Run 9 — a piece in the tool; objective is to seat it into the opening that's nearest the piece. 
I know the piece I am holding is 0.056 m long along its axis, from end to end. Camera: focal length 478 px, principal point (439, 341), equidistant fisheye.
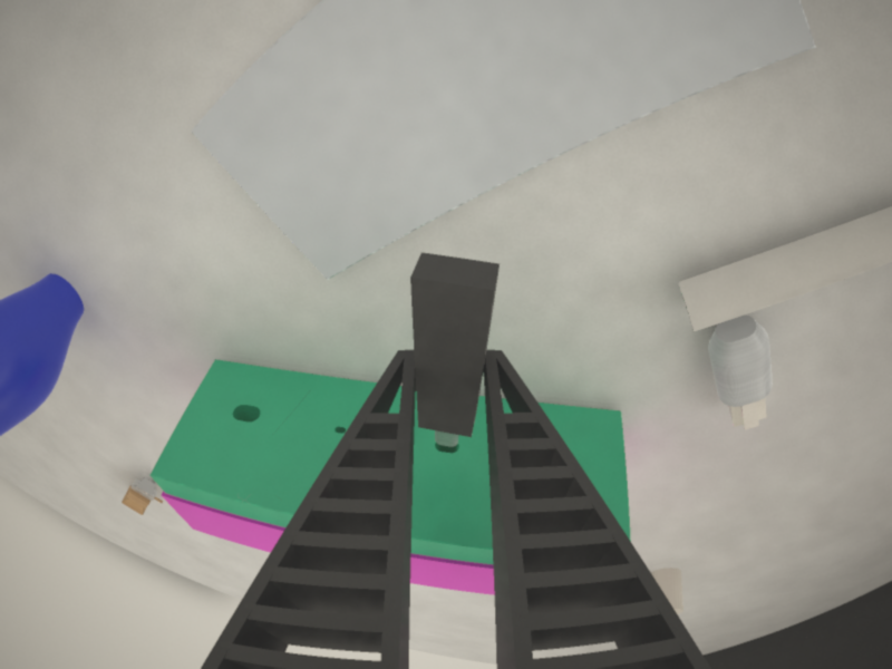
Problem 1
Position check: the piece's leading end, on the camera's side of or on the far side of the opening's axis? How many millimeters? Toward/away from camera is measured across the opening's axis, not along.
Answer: 6.0 mm to the camera's side

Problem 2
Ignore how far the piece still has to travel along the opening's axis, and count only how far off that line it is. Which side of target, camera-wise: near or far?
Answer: Near.

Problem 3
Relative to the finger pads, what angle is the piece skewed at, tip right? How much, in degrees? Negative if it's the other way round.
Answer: -1

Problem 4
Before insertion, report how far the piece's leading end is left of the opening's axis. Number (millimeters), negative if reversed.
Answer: 0.2

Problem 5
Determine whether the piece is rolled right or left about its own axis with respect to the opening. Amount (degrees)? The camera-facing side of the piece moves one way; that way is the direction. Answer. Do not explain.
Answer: 3° left

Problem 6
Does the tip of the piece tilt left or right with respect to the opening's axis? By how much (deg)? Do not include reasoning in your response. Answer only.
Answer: 1° left

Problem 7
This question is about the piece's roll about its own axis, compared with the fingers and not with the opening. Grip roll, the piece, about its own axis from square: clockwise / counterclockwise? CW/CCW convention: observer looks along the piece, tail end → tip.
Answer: clockwise
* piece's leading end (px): (446, 440)
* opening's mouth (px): (447, 445)
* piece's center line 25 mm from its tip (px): (450, 380)
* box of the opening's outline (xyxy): [434, 438, 459, 453]
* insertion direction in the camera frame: [0.00, 0.71, 0.70]
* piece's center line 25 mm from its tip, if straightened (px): (447, 379)
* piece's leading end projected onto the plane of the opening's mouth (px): (446, 463)
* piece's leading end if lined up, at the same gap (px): (447, 422)
